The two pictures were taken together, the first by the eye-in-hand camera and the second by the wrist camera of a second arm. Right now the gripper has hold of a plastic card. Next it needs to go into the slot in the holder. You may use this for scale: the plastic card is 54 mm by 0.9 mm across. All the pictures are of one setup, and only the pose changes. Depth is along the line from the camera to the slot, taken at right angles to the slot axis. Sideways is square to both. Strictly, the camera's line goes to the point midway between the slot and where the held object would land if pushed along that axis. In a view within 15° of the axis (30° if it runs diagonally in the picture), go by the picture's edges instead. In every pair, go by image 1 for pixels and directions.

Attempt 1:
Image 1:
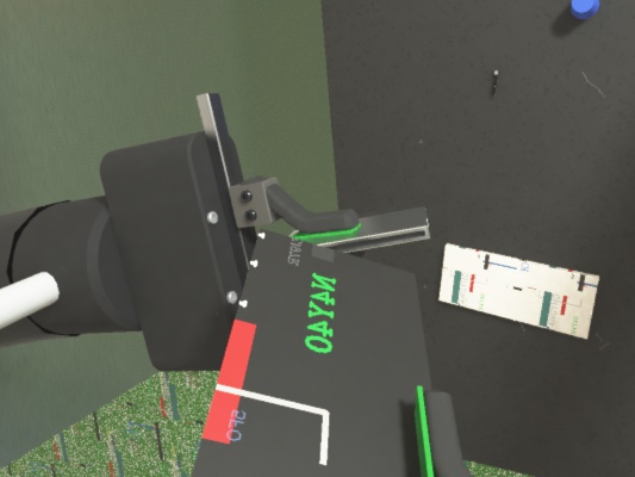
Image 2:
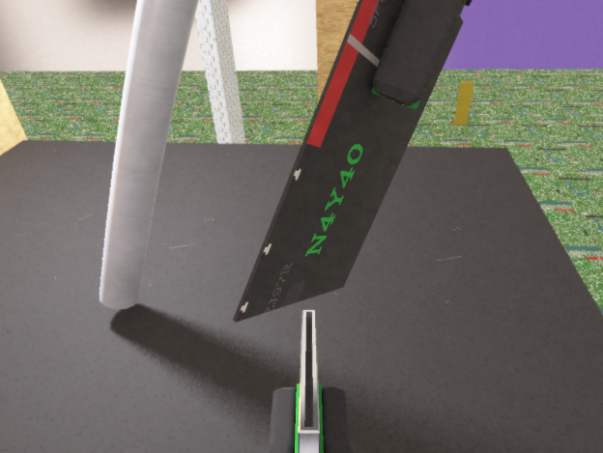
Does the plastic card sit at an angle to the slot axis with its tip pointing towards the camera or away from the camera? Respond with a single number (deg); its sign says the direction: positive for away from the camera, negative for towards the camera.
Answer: -17
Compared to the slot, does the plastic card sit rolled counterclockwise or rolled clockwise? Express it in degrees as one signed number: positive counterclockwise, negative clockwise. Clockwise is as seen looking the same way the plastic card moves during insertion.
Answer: -33
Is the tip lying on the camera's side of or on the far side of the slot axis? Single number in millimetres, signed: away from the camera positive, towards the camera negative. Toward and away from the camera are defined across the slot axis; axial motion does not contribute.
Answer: -2
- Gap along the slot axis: 18 mm

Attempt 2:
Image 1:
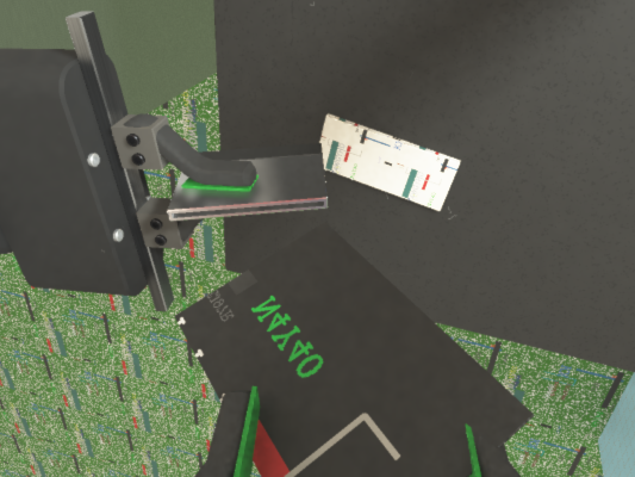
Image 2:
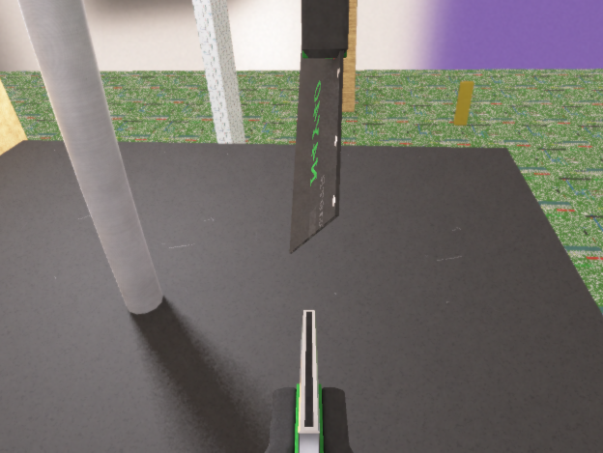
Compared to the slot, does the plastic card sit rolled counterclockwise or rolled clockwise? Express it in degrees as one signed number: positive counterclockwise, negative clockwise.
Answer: 12
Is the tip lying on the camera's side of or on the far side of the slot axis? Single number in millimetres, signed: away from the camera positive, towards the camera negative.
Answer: -1
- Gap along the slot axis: 34 mm

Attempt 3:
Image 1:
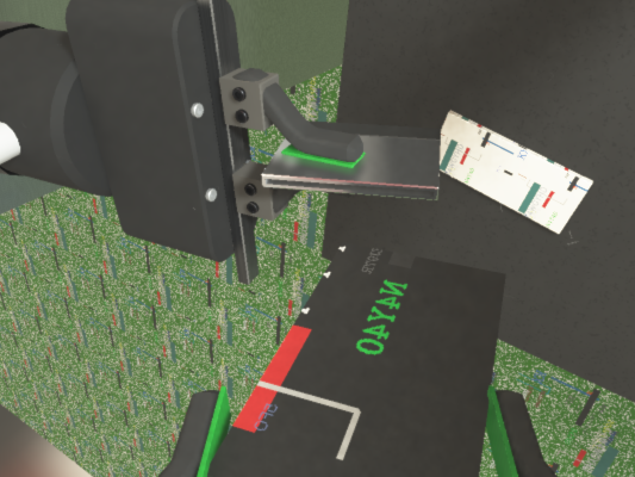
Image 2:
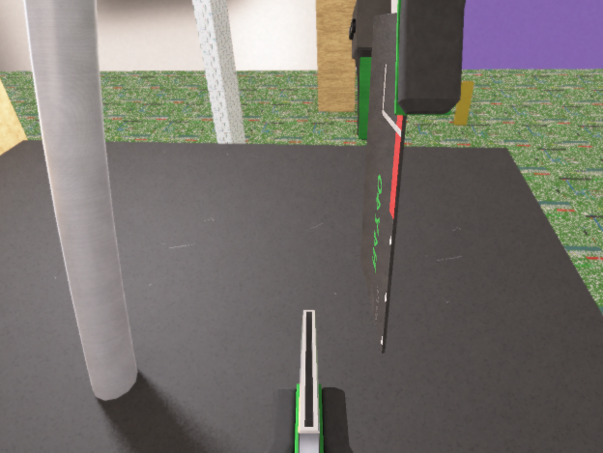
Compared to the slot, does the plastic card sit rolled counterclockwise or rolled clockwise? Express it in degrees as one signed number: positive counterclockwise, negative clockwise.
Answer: 0
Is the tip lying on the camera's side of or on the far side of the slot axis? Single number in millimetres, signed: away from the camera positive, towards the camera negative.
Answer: 17
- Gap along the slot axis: 6 mm

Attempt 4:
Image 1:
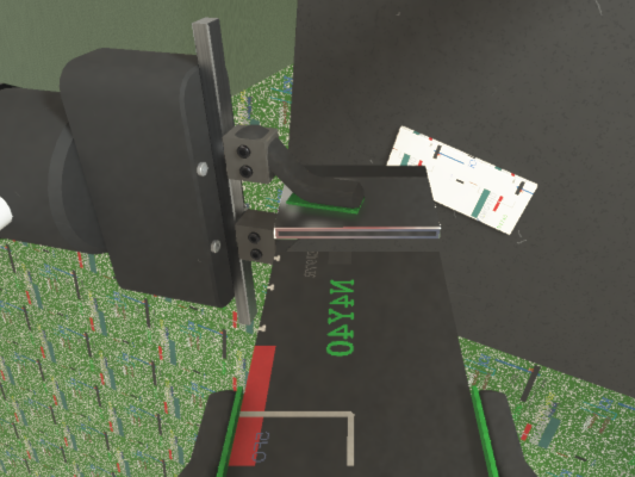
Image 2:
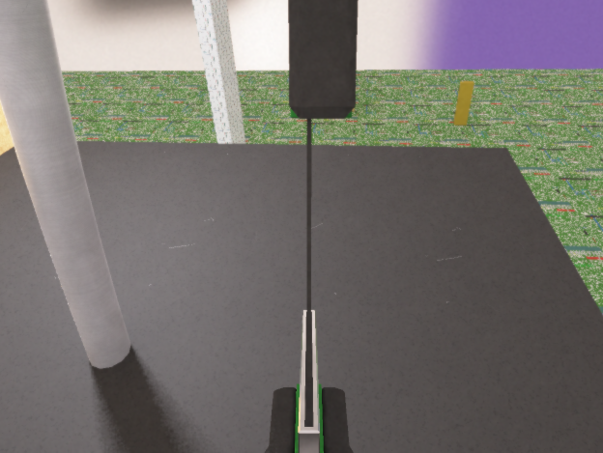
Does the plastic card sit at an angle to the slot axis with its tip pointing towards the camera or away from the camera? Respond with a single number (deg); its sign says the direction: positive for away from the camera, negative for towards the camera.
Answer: 0
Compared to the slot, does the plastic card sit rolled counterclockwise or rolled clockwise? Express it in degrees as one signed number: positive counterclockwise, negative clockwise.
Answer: 0
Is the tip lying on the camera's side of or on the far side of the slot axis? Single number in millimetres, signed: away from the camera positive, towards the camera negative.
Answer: 0
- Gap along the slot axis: 11 mm

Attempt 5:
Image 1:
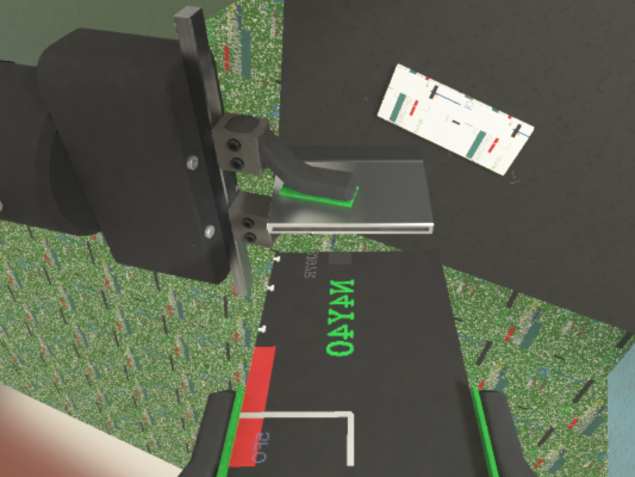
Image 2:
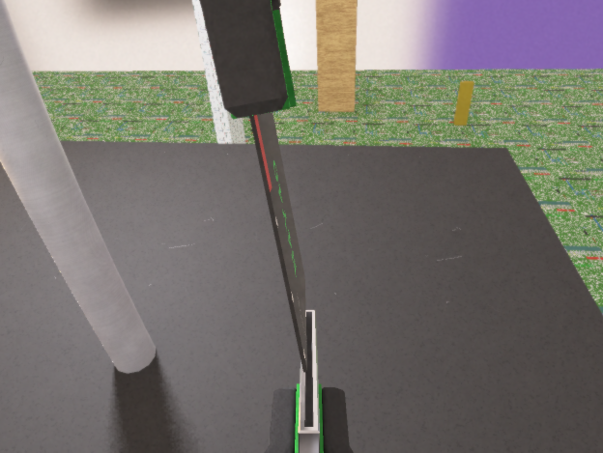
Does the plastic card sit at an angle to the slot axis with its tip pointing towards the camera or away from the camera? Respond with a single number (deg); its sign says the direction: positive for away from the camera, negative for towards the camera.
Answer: 10
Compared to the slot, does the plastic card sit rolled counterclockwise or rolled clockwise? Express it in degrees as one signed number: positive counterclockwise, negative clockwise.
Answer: 1
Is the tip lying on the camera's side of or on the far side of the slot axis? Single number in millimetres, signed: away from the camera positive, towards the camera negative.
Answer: -1
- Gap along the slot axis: 12 mm

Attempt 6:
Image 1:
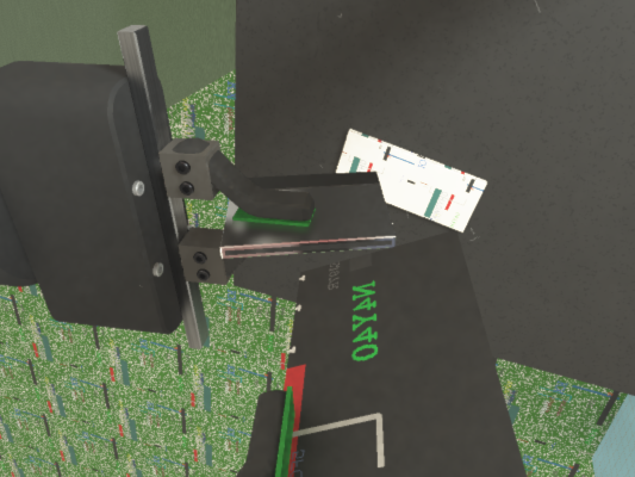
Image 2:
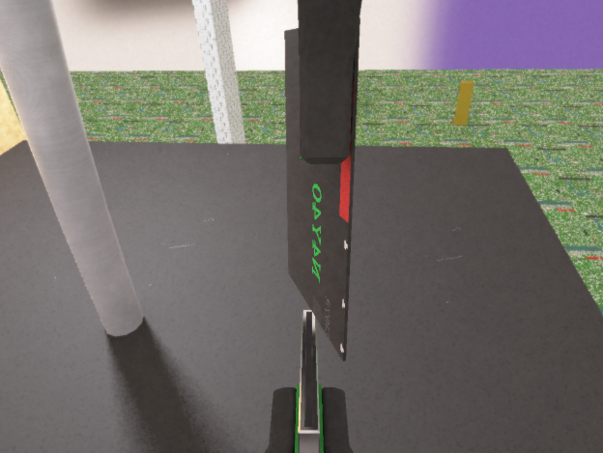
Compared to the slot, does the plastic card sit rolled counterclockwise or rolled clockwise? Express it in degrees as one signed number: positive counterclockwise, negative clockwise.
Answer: 19
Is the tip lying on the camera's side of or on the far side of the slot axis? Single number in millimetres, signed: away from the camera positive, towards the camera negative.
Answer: 3
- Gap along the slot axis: 3 mm
